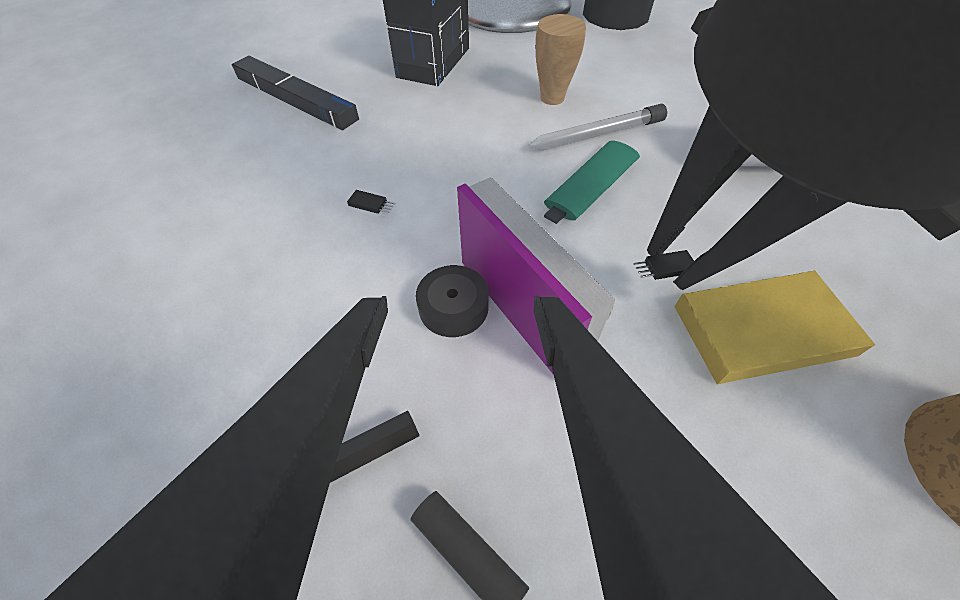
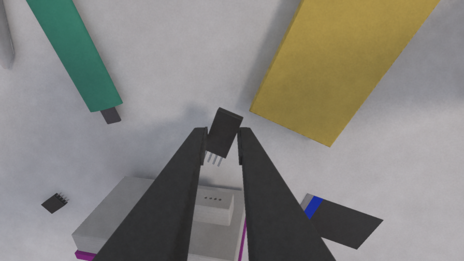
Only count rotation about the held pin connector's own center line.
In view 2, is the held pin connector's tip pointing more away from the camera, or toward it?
Away

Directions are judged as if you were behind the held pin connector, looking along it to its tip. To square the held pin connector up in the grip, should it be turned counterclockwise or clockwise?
Counterclockwise
